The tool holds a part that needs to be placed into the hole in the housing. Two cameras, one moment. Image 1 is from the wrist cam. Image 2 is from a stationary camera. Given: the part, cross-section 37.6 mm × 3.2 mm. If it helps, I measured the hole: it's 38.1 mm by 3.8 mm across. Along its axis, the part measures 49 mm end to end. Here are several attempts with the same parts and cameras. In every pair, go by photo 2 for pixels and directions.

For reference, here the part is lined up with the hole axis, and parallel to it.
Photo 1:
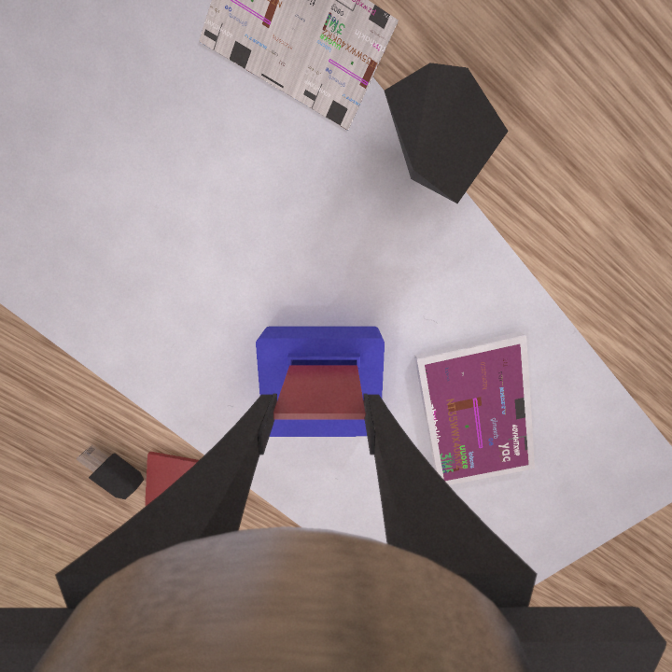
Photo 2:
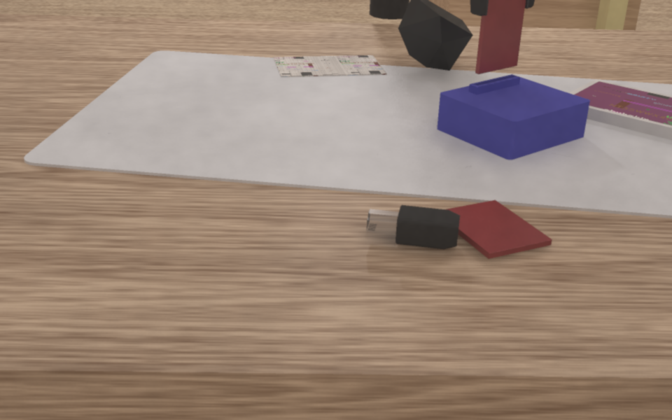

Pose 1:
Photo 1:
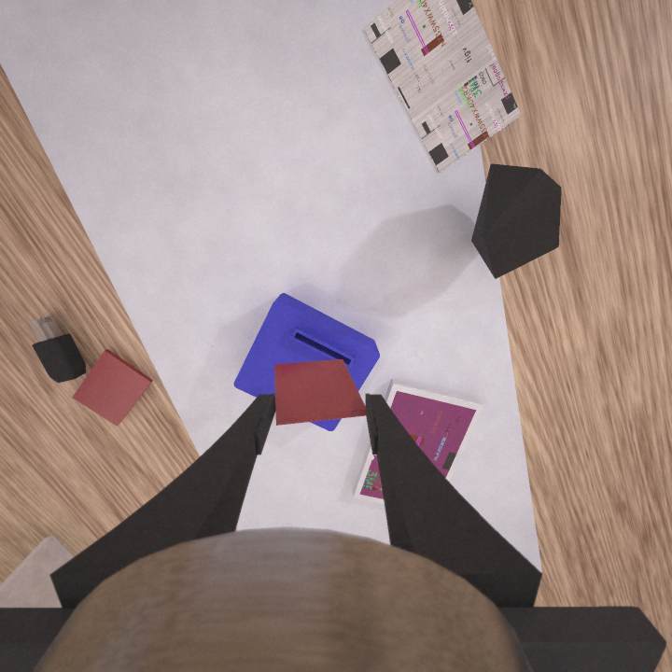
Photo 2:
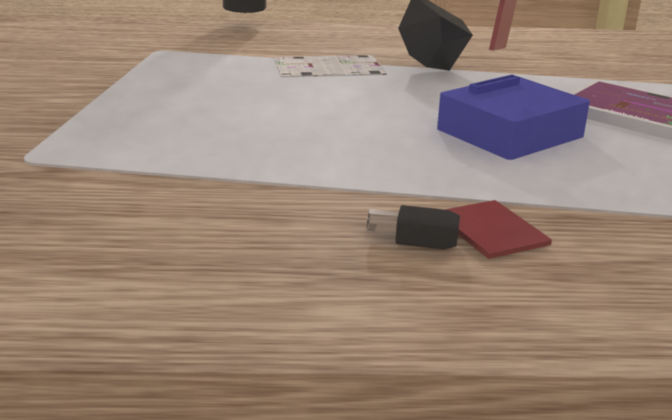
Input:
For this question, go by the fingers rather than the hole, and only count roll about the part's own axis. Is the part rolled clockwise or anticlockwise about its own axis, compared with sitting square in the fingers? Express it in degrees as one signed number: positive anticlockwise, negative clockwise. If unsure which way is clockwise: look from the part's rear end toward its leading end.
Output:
0

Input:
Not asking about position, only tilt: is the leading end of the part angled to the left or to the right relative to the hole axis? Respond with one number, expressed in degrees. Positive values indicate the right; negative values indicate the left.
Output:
-6

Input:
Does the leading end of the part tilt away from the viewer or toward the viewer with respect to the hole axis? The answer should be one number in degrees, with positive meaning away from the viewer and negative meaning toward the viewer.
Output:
-9

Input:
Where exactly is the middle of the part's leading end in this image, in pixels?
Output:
x=497, y=48

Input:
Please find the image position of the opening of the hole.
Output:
x=495, y=80

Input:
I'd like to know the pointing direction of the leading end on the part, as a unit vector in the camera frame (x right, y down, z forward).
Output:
[-0.17, 0.94, 0.31]

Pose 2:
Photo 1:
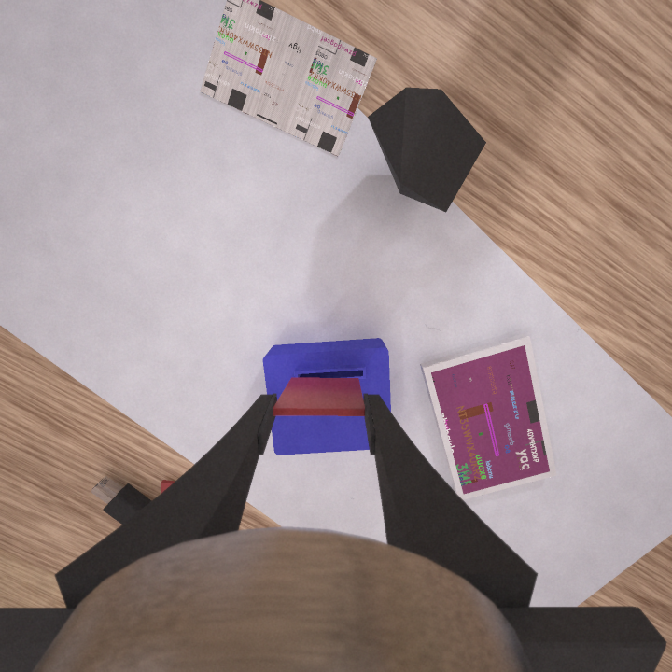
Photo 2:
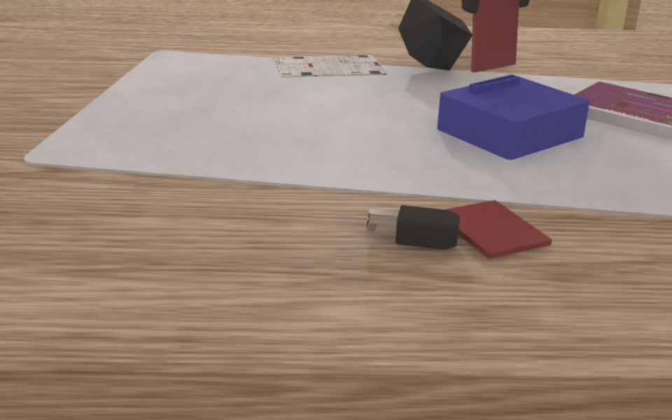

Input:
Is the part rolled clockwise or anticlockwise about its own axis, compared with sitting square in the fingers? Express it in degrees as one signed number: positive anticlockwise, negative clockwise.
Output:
0

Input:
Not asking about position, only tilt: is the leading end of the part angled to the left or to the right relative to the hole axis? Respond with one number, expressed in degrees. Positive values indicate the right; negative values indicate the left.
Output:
4

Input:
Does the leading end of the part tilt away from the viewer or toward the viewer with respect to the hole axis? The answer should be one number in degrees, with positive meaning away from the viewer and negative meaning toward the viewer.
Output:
-3

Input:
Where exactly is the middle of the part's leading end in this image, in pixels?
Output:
x=493, y=68

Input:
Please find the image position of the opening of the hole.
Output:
x=495, y=80

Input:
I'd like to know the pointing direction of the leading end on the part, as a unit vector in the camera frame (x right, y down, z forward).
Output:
[0.03, 0.93, 0.37]

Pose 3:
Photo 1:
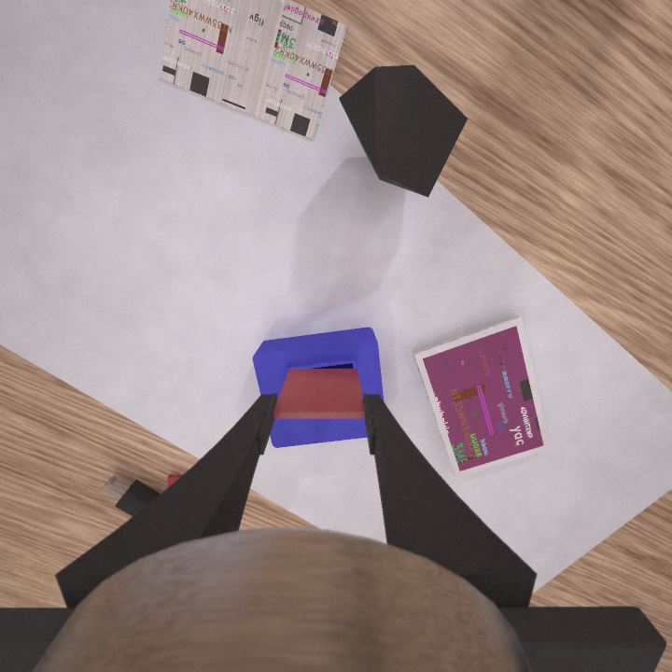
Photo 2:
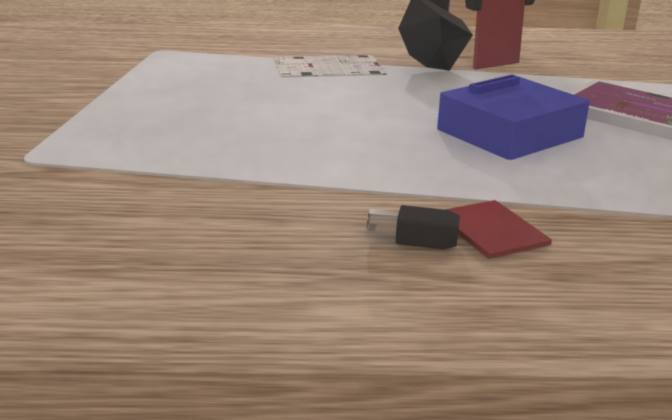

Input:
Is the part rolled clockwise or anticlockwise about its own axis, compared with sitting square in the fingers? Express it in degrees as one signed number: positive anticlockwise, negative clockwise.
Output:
0

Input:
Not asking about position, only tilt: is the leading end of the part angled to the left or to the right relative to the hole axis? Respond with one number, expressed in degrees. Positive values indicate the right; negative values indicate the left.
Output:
2

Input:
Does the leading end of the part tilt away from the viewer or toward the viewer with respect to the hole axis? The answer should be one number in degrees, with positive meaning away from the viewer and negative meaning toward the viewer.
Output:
-2

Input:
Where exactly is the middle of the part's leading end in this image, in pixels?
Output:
x=496, y=65

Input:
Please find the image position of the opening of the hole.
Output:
x=495, y=80

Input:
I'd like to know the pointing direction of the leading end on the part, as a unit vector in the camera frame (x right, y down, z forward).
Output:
[0.00, 0.92, 0.40]

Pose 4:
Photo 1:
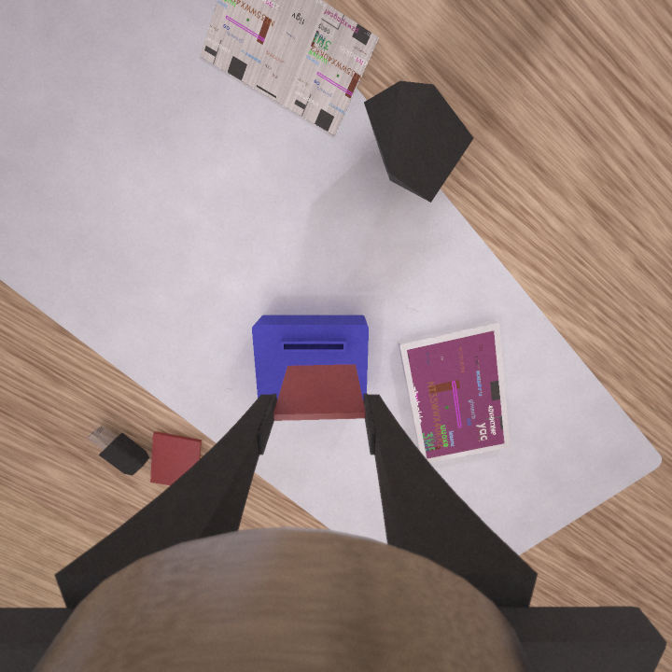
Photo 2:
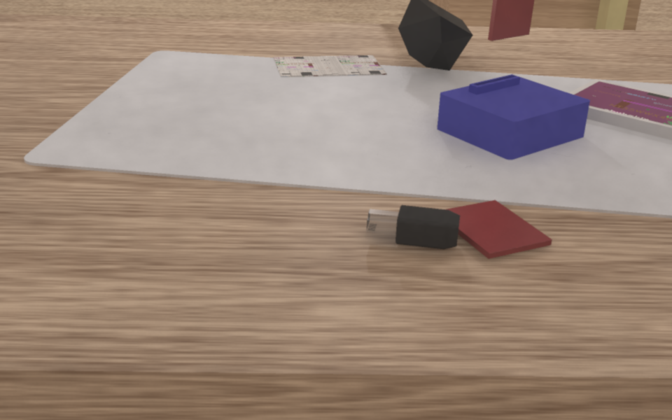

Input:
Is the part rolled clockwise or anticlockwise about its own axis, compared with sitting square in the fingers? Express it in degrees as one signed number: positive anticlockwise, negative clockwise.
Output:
1

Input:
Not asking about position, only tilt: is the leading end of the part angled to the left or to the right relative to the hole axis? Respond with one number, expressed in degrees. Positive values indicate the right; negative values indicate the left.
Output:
-1

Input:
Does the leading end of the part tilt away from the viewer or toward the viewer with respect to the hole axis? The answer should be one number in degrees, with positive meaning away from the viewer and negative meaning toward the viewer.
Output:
-1

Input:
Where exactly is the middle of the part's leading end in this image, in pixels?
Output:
x=508, y=37

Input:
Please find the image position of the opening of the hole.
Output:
x=495, y=80

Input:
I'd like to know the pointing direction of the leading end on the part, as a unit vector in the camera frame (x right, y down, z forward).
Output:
[-0.05, 0.90, 0.43]

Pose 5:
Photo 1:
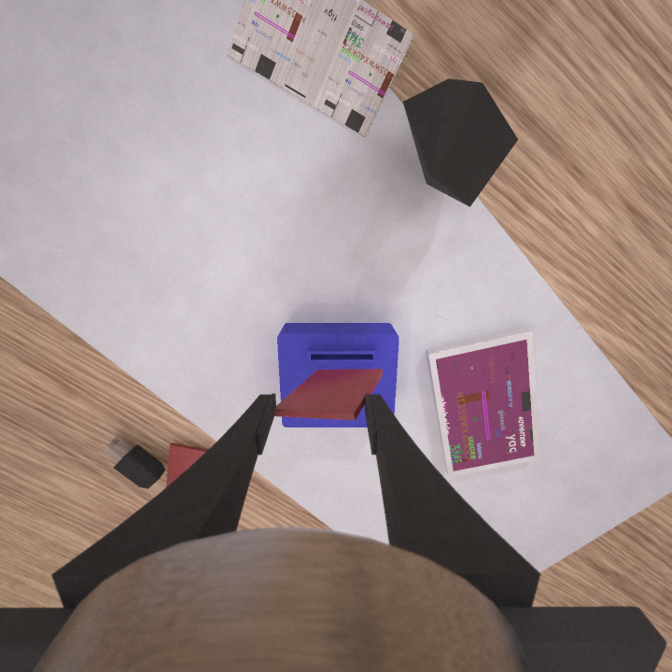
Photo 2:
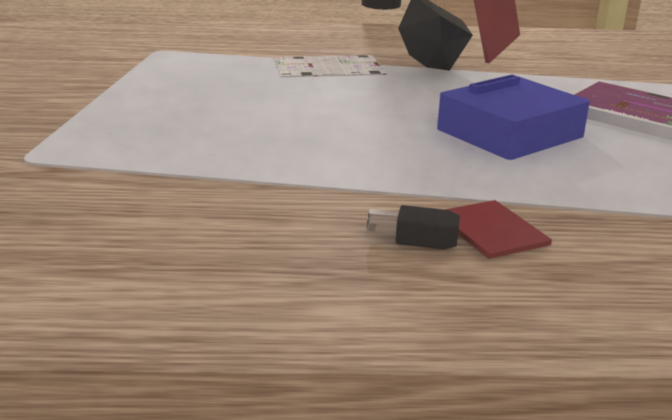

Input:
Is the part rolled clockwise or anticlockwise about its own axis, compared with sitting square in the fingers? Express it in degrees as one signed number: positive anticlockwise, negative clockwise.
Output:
9

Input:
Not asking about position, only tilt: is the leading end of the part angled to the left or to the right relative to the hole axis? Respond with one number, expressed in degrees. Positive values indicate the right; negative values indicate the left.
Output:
15

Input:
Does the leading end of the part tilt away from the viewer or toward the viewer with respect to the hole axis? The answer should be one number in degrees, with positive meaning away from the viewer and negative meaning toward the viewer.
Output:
15

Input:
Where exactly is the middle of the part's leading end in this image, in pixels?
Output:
x=503, y=48

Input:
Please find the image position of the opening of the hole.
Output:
x=495, y=80

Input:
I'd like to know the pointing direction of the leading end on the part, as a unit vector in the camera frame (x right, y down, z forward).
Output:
[0.27, 0.76, 0.59]
